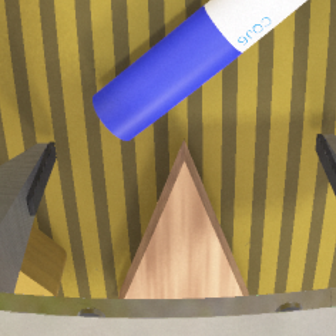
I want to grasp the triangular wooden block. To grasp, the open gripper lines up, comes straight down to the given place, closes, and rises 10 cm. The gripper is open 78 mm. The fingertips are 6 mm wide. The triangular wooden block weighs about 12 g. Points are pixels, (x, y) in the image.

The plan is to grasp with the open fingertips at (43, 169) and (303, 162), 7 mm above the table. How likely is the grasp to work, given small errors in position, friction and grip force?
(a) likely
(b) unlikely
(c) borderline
a
